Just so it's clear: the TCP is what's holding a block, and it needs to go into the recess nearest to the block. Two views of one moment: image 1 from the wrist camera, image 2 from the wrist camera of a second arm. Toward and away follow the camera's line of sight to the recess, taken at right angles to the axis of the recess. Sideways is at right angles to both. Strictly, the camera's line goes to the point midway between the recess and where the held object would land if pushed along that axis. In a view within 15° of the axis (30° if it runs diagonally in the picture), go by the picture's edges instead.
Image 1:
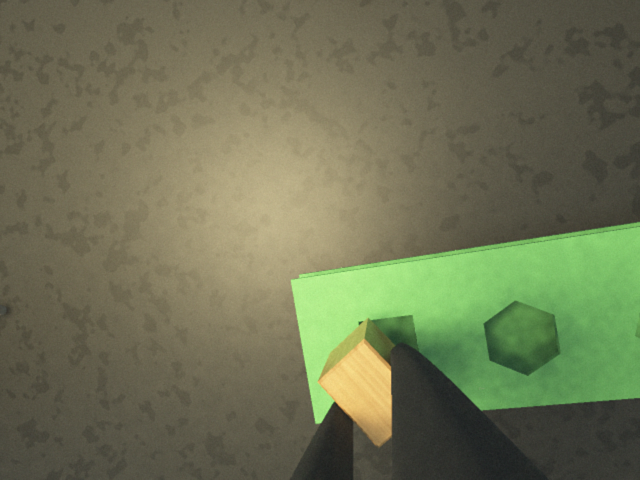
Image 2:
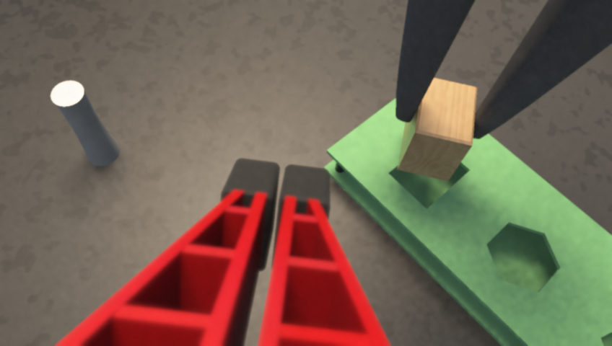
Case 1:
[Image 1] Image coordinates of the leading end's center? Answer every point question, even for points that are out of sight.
(373, 360)
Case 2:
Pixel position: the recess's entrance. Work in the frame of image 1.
(390, 352)
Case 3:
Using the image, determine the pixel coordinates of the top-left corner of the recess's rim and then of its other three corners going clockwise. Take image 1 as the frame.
(358, 321), (412, 314), (424, 384), (369, 389)
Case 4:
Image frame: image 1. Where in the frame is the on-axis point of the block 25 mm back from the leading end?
(371, 388)
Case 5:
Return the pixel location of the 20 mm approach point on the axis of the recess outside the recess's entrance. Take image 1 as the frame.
(392, 372)
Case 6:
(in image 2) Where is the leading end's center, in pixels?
(425, 148)
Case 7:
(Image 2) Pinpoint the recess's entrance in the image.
(429, 171)
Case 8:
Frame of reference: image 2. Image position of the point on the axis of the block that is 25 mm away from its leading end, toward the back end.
(443, 115)
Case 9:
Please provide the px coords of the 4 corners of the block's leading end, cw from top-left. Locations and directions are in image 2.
(407, 119), (450, 129), (445, 179), (399, 169)
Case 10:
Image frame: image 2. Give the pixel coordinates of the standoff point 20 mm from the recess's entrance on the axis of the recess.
(443, 148)
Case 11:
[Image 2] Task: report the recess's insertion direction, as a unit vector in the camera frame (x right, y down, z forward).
[-0.05, 0.46, 0.89]
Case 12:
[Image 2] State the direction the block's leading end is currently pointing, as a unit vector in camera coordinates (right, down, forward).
[-0.06, 0.47, 0.88]
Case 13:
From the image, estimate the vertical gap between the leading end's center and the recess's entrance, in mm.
9.6 mm
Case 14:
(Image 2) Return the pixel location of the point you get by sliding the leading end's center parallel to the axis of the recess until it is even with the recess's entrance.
(419, 160)
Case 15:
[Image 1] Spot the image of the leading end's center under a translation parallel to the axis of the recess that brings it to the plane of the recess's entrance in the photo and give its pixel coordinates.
(374, 351)
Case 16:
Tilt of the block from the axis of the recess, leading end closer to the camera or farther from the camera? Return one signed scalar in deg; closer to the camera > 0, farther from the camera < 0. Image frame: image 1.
-0.8
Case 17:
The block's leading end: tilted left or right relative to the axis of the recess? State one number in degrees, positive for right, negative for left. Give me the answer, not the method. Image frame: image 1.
0.1
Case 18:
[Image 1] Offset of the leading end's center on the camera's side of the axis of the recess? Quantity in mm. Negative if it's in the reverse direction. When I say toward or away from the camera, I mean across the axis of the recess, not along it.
0.0
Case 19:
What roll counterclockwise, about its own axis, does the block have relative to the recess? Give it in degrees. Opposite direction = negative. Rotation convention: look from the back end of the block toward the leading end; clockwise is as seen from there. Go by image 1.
35.0
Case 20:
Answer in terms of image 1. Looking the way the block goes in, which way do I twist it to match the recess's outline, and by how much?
Clockwise, 35.0°
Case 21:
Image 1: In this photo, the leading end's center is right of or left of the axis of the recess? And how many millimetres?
left, 6.9 mm
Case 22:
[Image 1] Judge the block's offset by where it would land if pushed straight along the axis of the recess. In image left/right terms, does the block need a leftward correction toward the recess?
No
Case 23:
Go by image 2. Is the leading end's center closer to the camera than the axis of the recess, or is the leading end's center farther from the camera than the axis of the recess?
farther
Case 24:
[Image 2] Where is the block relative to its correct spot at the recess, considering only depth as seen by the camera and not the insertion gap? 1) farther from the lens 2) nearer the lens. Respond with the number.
1
